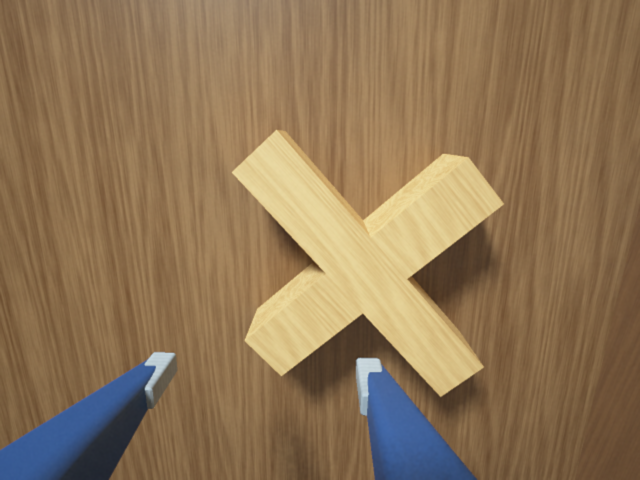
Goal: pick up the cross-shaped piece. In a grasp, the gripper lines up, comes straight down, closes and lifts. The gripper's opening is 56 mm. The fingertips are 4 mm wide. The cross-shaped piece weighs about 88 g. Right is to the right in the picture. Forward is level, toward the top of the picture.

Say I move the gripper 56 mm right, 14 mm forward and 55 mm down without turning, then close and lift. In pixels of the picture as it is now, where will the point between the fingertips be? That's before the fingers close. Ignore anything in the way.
(409, 265)

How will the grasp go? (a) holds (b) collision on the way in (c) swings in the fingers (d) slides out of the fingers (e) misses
b
